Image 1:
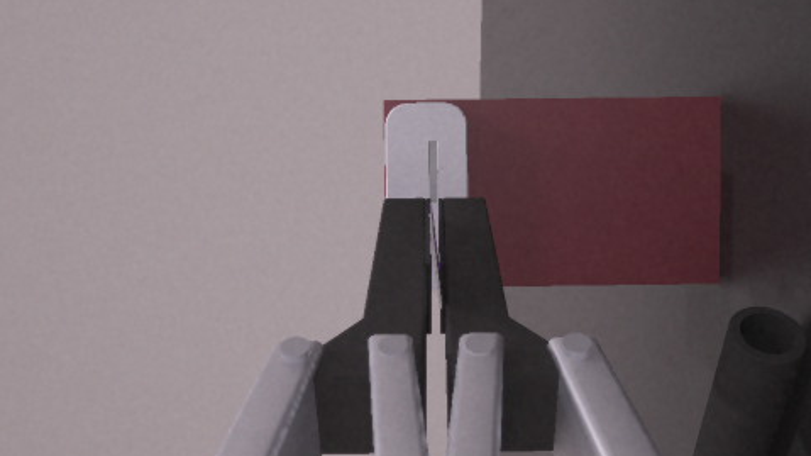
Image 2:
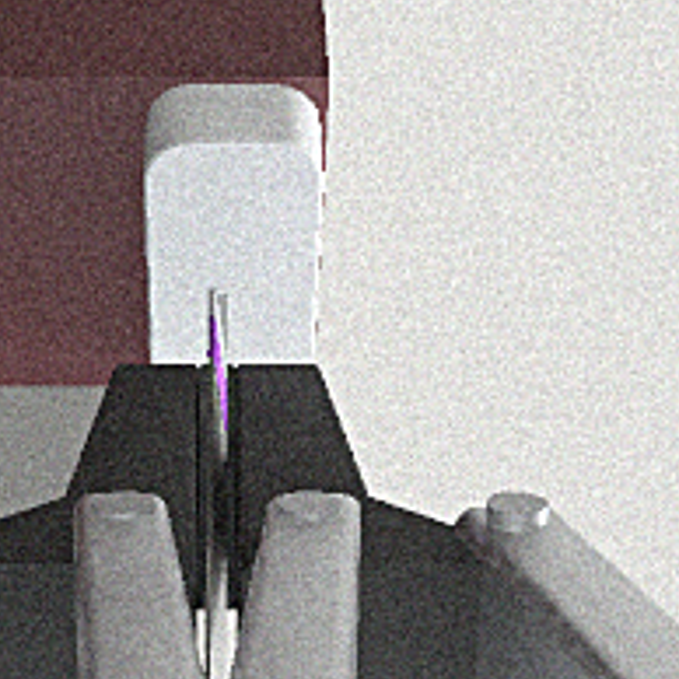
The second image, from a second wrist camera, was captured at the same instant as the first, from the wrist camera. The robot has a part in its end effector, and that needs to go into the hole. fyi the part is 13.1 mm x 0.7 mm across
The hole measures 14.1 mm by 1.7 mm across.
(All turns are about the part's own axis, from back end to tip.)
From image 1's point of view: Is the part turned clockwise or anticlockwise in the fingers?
anticlockwise
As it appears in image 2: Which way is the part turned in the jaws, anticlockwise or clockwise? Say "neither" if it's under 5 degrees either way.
anticlockwise
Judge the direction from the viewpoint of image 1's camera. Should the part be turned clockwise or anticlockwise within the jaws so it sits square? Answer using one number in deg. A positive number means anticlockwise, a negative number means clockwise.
-6
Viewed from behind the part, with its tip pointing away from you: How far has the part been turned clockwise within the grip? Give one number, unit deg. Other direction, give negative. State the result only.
-6
